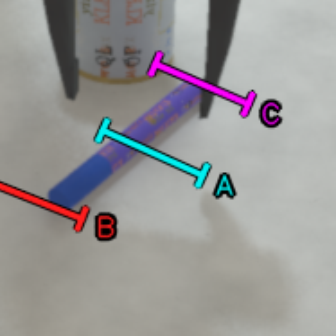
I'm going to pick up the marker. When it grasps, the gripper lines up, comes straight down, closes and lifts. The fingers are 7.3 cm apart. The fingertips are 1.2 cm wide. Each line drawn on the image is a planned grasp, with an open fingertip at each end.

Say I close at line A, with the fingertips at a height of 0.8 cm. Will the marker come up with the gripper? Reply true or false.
true
